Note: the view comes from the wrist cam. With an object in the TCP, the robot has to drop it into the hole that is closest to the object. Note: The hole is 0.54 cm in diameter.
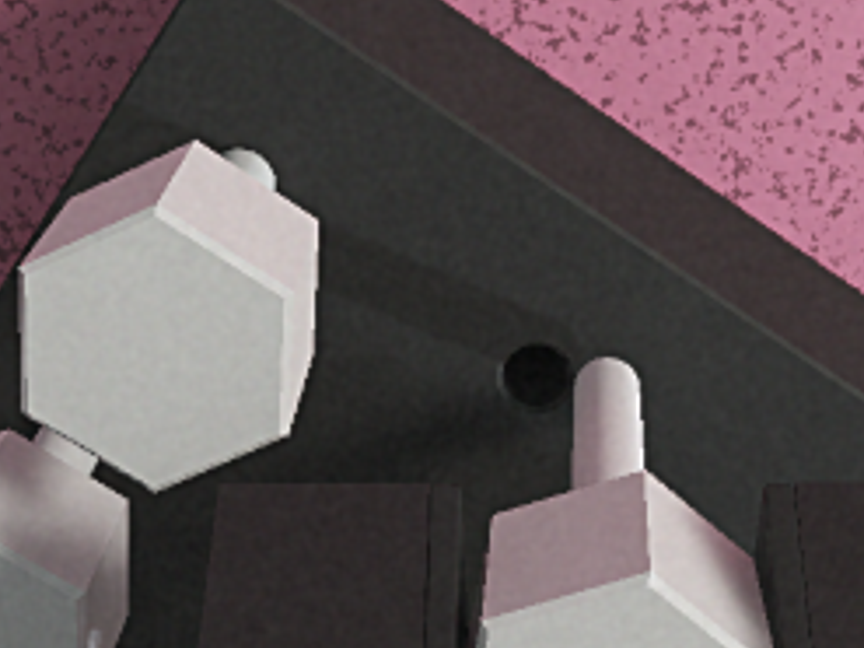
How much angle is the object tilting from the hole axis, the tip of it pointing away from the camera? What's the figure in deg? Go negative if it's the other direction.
2
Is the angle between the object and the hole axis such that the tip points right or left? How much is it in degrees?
right, 1°
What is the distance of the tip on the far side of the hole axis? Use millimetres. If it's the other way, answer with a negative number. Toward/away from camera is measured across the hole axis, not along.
-0.2
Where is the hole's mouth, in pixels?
x=535, y=377
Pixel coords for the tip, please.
x=606, y=386
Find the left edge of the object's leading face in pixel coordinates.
x=574, y=387
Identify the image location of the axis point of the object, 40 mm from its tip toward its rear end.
x=611, y=622
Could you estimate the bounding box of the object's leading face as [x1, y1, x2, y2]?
[574, 356, 638, 416]
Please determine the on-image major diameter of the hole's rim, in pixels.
67 px
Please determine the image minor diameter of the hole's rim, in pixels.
61 px
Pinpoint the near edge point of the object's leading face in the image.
x=606, y=356
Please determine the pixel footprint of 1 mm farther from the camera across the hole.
11.3
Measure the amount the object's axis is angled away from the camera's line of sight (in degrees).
21°
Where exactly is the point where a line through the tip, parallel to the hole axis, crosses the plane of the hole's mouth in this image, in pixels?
x=605, y=374
